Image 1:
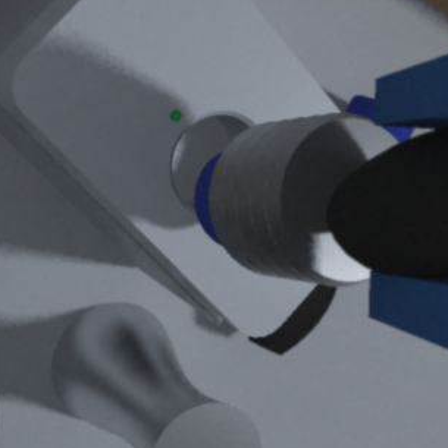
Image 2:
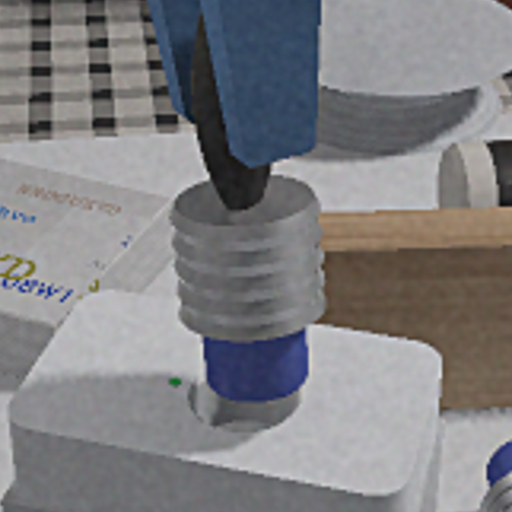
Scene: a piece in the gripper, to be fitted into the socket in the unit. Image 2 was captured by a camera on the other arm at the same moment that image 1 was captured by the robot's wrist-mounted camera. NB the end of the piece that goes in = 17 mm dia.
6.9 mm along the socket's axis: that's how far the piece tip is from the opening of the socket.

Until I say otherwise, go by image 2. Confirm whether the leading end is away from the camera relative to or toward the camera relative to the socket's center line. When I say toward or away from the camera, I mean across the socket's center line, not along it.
toward
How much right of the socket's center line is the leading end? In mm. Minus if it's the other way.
2
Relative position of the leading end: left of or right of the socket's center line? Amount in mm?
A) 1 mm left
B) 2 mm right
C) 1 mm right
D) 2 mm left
B
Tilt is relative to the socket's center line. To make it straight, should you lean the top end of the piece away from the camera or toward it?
toward
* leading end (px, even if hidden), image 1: (238, 198)
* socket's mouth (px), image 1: (220, 165)
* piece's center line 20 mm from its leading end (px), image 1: (303, 199)
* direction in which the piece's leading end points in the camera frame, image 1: [-0.37, 0.00, 0.93]
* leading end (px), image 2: (257, 377)
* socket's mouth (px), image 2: (244, 395)
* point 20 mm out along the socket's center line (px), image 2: (244, 298)
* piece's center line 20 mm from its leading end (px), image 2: (249, 267)
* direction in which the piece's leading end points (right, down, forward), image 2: [0.05, 0.93, 0.37]
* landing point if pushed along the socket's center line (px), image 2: (257, 410)
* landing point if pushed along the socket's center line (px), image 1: (219, 191)
